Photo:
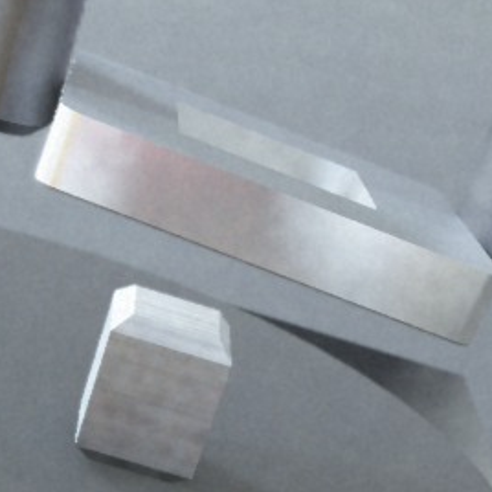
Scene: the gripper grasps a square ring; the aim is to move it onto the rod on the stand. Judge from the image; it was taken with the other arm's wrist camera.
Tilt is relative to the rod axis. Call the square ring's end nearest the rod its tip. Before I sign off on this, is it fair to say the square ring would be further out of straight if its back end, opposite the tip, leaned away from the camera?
Yes
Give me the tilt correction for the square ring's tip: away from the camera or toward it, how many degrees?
Away from the camera, 4°
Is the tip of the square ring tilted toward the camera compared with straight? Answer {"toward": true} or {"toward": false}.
{"toward": true}
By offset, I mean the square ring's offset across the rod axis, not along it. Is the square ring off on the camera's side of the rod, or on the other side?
the camera's side
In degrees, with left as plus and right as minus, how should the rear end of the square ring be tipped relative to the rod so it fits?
+3°
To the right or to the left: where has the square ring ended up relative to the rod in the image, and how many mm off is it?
To the right, 4.1 mm
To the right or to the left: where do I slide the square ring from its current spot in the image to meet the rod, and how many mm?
To the left, 4.1 mm
